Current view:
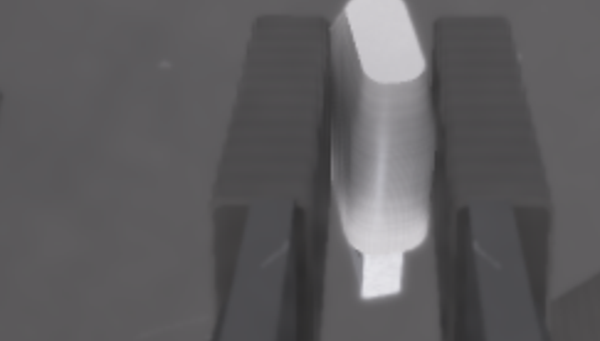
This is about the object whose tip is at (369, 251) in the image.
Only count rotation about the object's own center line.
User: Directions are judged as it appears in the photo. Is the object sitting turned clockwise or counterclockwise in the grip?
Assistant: counterclockwise
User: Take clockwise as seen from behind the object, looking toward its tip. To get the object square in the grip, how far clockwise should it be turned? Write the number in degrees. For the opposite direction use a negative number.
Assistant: 13
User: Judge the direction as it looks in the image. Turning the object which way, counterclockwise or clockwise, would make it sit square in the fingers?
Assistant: clockwise
